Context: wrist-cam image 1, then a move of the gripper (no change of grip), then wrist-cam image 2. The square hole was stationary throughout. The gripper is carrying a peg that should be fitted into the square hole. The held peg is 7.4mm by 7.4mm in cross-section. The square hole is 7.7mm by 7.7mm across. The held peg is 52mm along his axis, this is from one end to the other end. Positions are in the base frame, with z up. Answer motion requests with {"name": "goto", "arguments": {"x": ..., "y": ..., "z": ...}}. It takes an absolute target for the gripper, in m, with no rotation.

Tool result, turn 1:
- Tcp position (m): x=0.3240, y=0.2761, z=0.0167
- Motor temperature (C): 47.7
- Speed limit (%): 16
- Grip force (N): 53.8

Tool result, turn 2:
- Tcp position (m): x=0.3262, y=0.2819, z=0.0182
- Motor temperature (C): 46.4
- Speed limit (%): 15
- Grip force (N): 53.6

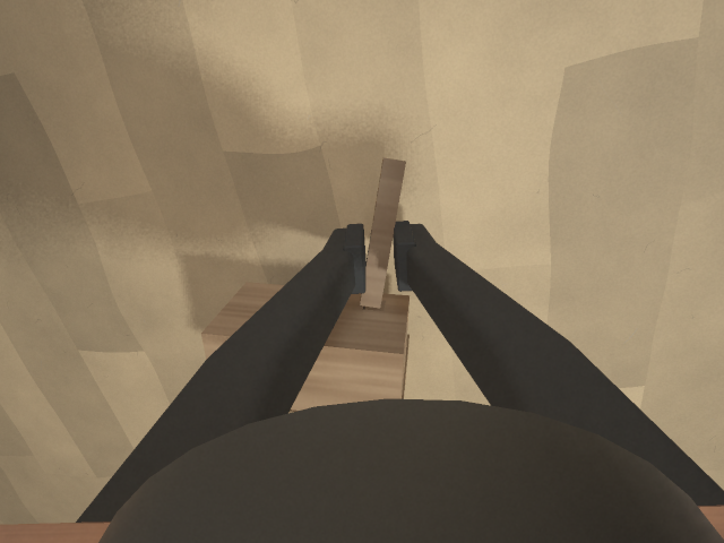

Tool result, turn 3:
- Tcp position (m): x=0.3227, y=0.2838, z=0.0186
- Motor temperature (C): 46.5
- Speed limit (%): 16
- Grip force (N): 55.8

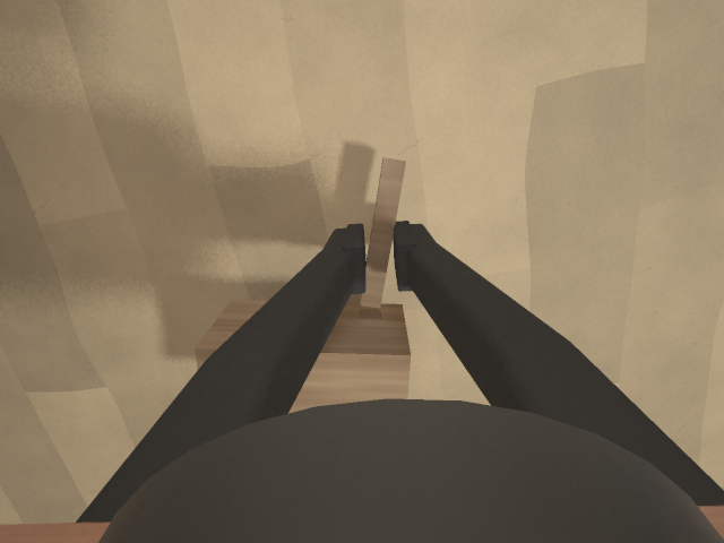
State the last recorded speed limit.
16%
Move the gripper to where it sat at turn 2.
{"name": "goto", "arguments": {"x": 0.3262, "y": 0.2819, "z": 0.0182}}
